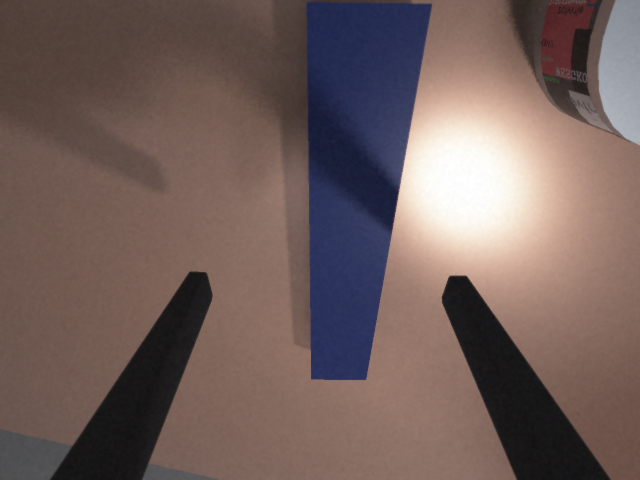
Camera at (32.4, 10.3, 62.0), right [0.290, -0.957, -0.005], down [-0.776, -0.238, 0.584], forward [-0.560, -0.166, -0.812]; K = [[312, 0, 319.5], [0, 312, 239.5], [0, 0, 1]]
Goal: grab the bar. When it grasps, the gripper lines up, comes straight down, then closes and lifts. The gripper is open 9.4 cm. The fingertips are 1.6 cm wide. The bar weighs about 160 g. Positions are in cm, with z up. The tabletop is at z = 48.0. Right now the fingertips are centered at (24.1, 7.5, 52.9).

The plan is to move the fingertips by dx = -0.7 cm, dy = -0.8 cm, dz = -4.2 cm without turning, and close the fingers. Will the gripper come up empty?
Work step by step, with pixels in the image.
Open fingertips: (248, 240) and (427, 243)
Their height above the table: 0.8 cm
Way in: clear.
The fingers overlap it by 1.5 cm from their tips.
Width at the pads: 3.6 cm
Once gripped, the pads press on it head-on.
Weight: about 160 g
Center of mass: (346, 250), 0.3 cm horizontally from the middle of where it's gripped
The pads can hold that.
Answer: No.
